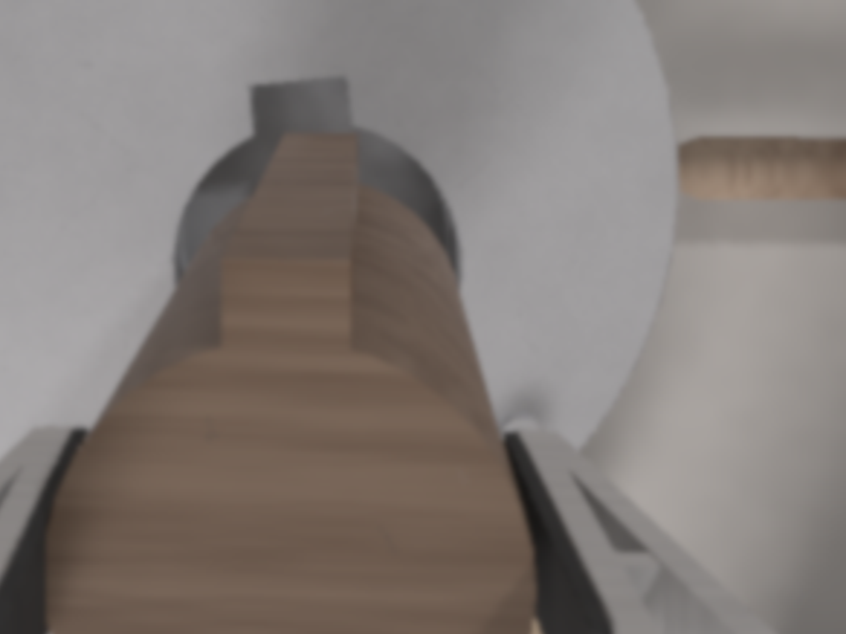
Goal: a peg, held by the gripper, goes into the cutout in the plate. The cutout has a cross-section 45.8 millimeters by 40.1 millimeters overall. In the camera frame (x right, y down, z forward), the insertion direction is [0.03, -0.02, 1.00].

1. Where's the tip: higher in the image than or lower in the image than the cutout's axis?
Lower

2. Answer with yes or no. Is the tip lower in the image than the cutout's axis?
Yes

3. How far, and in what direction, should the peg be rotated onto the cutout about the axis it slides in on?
6 degrees counterclockwise

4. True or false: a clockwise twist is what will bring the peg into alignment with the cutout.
False

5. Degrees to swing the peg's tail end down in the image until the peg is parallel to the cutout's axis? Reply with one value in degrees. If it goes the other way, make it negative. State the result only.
0

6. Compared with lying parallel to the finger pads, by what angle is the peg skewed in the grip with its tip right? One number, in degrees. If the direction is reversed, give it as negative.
3
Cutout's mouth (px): (317, 264)
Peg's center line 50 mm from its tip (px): (305, 435)
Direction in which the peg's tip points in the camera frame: [0.08, -0.02, 1.00]
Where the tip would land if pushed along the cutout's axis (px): (318, 287)
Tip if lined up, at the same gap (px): (319, 292)
